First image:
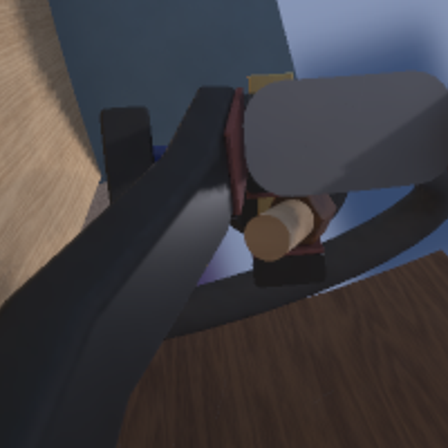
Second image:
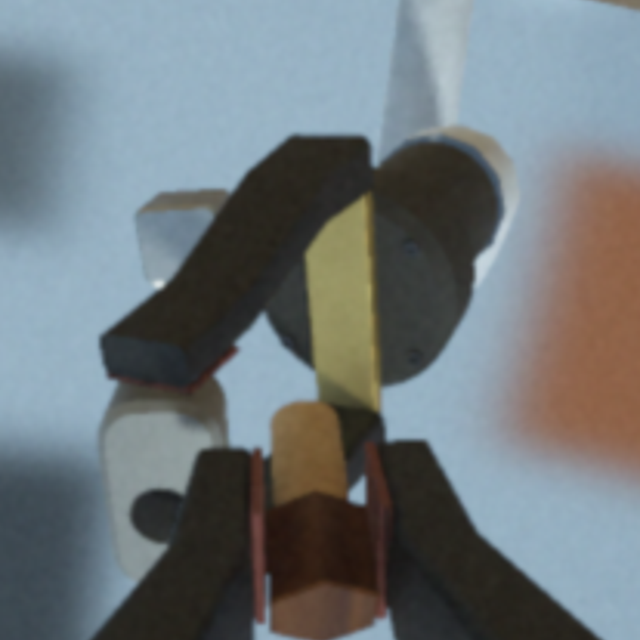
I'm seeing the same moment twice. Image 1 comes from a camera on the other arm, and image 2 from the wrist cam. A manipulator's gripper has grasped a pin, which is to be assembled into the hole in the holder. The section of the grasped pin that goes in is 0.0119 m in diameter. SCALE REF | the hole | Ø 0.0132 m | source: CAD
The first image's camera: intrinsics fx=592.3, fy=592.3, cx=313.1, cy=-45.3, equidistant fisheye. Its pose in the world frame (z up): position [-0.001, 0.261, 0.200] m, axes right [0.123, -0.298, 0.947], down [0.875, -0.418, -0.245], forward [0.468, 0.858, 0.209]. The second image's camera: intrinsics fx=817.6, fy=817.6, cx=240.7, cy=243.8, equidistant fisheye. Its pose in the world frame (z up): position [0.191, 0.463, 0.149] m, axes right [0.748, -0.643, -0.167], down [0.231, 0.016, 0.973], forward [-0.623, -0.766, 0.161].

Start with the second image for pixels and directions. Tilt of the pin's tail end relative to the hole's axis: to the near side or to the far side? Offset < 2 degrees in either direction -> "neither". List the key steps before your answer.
If it were straight, the pin would be seen about 26° from end-on
It's seen about 45° from end-on
Its tail end leans 45 - 26 = 19° to the far side, so its tip points to the near side
Final answer: far side
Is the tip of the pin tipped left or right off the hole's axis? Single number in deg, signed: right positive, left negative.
-4
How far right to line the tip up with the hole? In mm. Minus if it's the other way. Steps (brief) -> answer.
Tip at (303, 424), hole at (162, 516)
Gap along the axis ≈ 5.2 mm
Pushed straight in, it lands at (302, 411)
Its miss has a component of 131.4 px right
Scale that way ≈ 5.4 px/mm
Offset = 131.4 / 5.4 = 24.3 mm
Final answer: -24.3
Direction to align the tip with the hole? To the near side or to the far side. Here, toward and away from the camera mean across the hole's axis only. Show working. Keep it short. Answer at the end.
Tip at (303, 424), hole at (162, 516)
Gap along the axis ≈ 5.2 mm
Pushed straight in, it lands at (302, 411)
Its miss has a component of 115.8 px to the near side
Scale that way ≈ 4.66 px/mm
Offset = 115.8 / 4.66 = 24.8 mm
Final answer: far side
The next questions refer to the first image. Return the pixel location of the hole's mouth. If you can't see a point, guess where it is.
(350, 124)
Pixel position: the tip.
(267, 238)
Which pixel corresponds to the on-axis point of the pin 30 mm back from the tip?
(300, 214)
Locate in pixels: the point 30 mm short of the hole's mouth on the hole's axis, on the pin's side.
(336, 118)
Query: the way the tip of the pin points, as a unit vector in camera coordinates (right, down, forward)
[-0.25, -0.22, -0.94]
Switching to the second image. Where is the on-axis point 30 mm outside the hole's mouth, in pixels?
(142, 614)
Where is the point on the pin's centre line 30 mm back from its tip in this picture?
(318, 565)
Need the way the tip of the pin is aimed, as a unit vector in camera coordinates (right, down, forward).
[-0.02, -0.54, 0.84]
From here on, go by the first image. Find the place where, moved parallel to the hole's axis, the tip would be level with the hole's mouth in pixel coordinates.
(267, 243)
